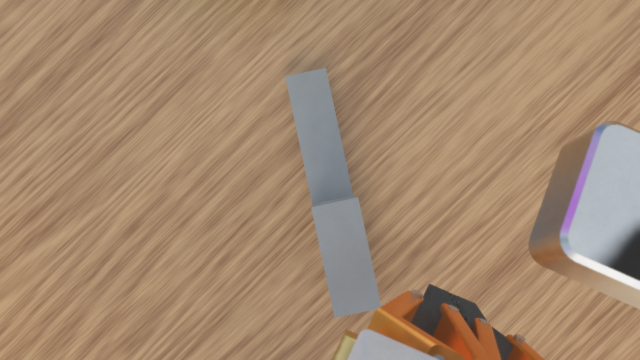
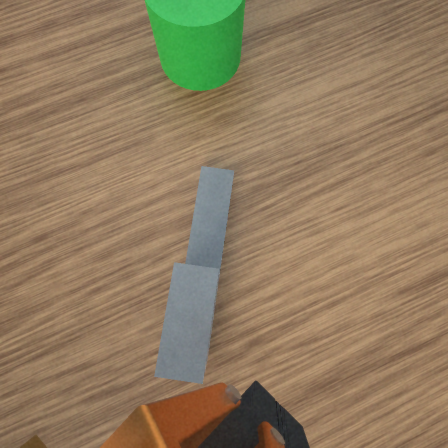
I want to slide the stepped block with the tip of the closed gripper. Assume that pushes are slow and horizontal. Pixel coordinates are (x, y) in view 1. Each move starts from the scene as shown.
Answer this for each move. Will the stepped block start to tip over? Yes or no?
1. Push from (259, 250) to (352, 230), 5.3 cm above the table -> Yes
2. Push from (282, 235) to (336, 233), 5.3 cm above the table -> Yes
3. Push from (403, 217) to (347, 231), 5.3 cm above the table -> Yes
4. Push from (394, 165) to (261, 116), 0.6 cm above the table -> No
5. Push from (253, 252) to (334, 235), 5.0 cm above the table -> Yes
